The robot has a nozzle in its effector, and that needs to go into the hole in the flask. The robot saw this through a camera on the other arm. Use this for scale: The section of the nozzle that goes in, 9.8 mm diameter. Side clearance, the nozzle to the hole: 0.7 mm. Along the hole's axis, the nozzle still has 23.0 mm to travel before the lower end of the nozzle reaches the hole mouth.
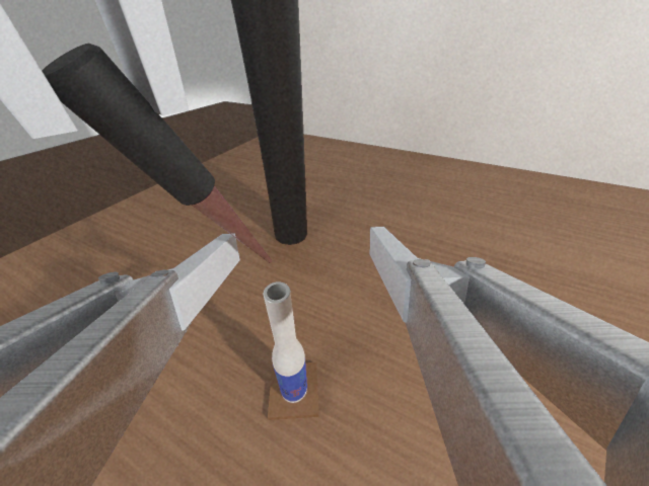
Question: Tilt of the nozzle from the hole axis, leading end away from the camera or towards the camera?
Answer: away

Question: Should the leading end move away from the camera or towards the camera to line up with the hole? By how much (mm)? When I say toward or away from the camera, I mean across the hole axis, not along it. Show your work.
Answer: Leading end at [270, 261], hole at [276, 291]
Gap along the axis ≈ 23.0 mm
Pushed straight in, it lands at [275, 290]
Its miss has a component of 1.5 px away from the camera
Scale that way ≈ 1.4 px/mm
Offset = 1.5 / 1.4 = 1.1 mm
=> towards, 1.1 mm

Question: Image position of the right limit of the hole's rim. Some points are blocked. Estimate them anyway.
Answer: [286, 289]

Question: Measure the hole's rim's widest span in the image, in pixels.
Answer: 20 px

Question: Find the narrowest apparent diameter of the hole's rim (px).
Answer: 16 px

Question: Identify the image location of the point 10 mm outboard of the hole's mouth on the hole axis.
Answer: [274, 280]

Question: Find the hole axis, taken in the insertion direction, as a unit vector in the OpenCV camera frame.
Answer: [0.00, 0.75, 0.66]

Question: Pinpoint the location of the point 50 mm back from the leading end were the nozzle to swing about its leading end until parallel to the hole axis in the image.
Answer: [252, 163]
